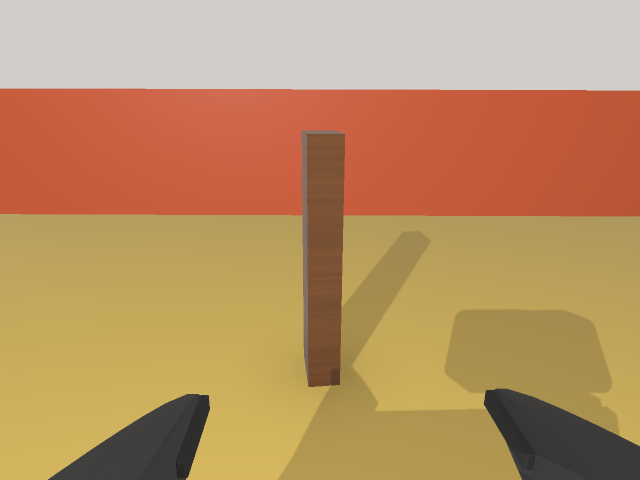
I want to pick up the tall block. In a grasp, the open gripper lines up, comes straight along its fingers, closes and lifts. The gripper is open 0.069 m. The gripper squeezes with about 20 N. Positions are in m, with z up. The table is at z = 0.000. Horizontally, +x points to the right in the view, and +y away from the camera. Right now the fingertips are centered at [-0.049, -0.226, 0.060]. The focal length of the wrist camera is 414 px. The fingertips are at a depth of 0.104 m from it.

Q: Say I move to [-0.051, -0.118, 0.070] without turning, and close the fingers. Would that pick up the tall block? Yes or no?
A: Yes

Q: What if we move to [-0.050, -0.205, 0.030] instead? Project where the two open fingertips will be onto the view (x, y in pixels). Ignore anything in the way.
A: [231, 435] and [445, 430]
